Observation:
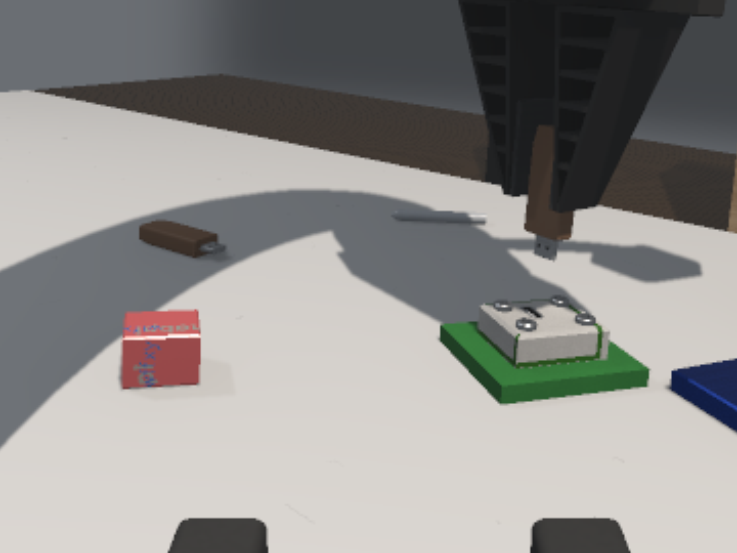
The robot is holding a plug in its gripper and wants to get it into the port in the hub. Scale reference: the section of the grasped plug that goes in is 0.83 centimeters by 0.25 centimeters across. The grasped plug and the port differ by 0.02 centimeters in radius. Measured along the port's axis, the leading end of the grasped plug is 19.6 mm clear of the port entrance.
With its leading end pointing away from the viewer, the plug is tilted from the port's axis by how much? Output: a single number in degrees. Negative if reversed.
-3

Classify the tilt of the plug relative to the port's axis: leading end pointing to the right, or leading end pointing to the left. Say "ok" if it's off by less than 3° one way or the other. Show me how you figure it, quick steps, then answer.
Leading end at x=544, y=257
10 mm back along its center line: x=548, y=224
If it were straight, that would be at x=547, y=225
The difference has a component of 0.7 px to the right
At about 3.36 px/mm, that's 0.7 / 3.36 = 0.2 mm
Its rear end leans asin(0.2 / 10) = 1° that way, so its leading end points to the left
=> ok

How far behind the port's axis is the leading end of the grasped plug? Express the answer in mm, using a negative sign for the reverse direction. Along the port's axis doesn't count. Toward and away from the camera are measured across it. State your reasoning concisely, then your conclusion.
Leading end at x=544, y=257, port at x=531, y=312
Gap along the axis ≈ 19.6 mm
Pushed straight in, it lands at x=539, y=318
Its miss has a component of 5.3 px toward the viewer
Scale that way ≈ 1.19 px/mm
Offset = 5.3 / 1.19 = 4.5 mm
=> -4.5
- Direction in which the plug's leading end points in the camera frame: [-0.09, 0.99, 0.10]
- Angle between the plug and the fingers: 3°
